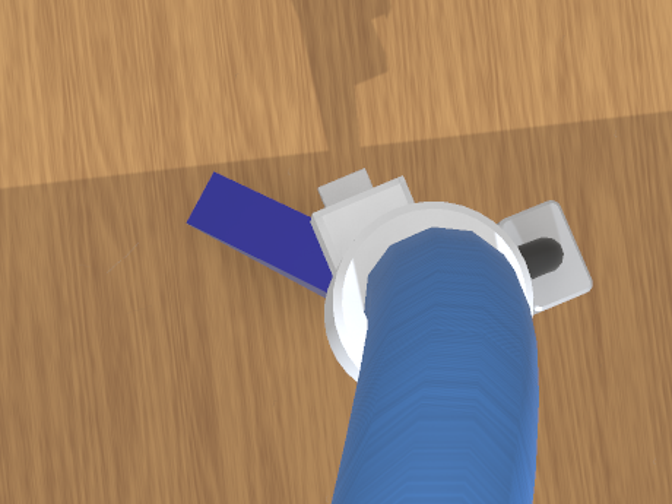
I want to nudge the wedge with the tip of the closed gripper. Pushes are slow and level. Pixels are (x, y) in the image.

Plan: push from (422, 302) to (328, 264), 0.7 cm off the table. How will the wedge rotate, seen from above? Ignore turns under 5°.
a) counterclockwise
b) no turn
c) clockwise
b
